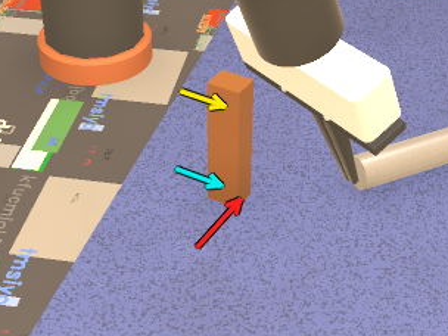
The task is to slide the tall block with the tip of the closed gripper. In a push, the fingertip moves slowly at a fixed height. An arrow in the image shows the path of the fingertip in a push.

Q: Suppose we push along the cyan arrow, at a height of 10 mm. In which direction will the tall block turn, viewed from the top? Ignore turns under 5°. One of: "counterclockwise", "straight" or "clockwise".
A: counterclockwise
